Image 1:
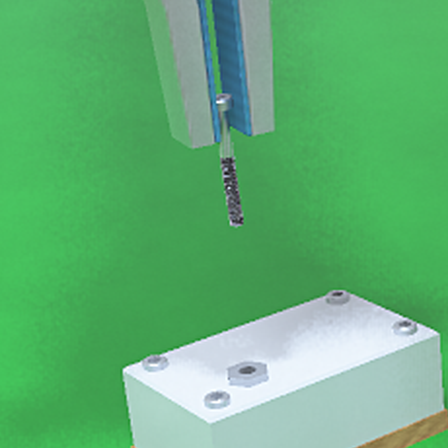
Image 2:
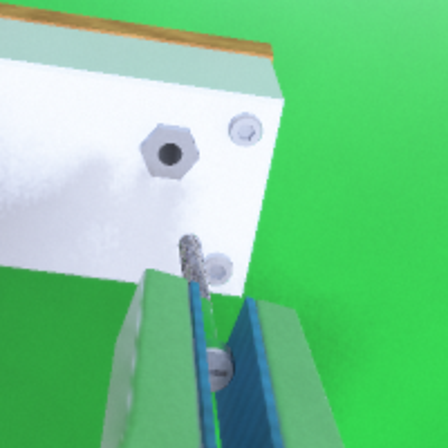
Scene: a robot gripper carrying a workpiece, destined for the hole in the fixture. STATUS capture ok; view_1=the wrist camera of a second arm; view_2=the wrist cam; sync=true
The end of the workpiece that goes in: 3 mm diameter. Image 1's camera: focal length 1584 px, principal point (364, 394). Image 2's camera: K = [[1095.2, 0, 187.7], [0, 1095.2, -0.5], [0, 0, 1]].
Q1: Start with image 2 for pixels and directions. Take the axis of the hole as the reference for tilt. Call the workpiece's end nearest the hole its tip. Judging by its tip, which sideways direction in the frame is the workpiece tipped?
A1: Left
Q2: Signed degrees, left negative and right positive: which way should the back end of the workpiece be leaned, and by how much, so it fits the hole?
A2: -2°
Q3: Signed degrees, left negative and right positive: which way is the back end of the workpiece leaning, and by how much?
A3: +2°
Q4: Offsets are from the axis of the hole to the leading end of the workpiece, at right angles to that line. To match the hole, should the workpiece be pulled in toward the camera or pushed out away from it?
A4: Pushed out
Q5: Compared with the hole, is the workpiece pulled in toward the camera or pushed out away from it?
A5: Pulled in
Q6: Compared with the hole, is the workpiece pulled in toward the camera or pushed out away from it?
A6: Pulled in
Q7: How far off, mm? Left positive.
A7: -1.7 mm
